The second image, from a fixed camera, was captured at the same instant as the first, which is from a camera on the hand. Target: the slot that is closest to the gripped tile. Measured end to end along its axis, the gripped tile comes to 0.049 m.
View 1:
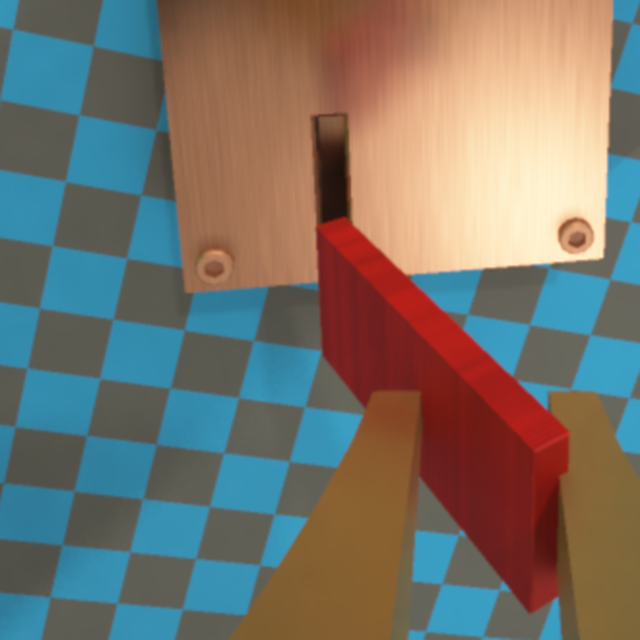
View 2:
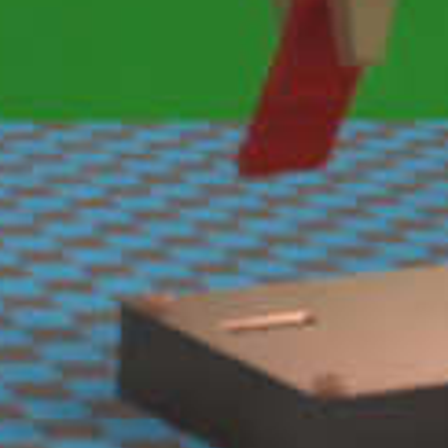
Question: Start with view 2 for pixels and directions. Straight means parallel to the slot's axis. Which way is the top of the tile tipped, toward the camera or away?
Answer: toward
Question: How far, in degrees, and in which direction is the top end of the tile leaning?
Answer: 14° to the right
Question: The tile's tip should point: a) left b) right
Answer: b
